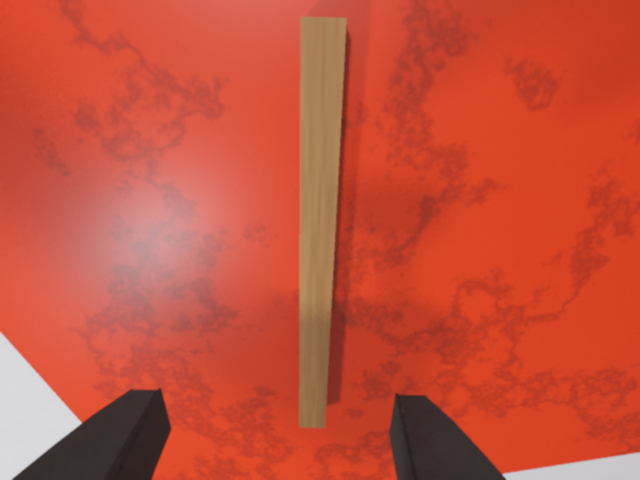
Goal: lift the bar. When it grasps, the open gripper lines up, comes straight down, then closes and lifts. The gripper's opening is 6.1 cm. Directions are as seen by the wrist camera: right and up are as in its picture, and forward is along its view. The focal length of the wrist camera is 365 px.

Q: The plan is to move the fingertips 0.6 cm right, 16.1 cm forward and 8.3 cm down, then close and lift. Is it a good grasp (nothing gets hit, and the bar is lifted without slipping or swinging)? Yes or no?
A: Yes
